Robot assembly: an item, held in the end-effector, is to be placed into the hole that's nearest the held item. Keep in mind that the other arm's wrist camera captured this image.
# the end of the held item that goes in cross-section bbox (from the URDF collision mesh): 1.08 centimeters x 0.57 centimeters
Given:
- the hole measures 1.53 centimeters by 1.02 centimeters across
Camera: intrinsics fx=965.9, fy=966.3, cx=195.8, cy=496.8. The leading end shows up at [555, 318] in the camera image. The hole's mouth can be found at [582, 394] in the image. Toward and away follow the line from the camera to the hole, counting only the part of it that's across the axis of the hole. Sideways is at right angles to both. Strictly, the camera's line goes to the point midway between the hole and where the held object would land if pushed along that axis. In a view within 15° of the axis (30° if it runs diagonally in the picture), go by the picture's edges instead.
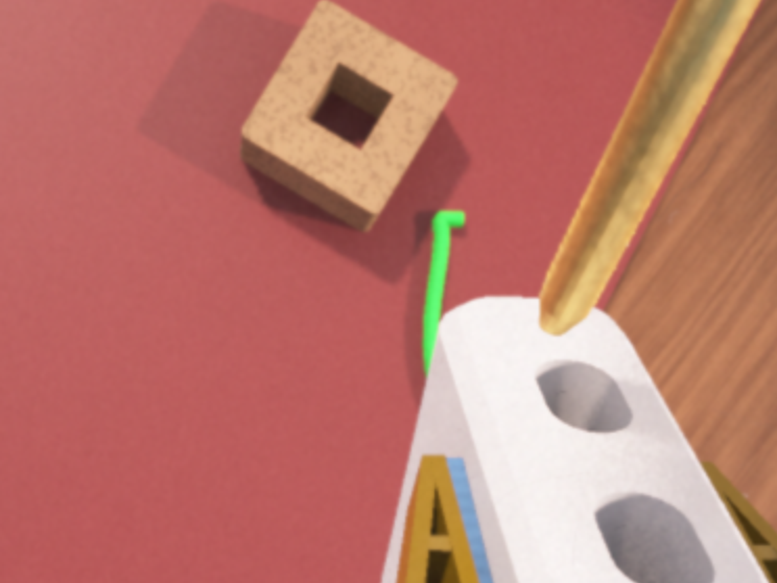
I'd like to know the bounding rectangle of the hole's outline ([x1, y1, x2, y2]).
[534, 359, 633, 433]
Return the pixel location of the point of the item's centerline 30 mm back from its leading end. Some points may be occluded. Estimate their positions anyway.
[682, 68]
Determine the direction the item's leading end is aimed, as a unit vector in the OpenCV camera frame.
[-0.09, 0.60, 0.79]
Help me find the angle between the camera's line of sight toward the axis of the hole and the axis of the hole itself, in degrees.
57°
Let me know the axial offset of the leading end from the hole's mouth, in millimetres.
10.5 mm
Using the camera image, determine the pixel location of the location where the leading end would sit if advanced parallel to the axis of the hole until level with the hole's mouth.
[531, 392]
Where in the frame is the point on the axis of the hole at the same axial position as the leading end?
[609, 320]
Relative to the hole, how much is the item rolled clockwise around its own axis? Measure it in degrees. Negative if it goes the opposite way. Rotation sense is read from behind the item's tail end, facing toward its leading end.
23
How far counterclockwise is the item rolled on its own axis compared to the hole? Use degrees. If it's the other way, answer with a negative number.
-23
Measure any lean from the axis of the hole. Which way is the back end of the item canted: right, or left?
It's canted right.
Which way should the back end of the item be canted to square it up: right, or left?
It should be canted left.
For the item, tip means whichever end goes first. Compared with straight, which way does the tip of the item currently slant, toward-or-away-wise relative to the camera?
Away from the camera
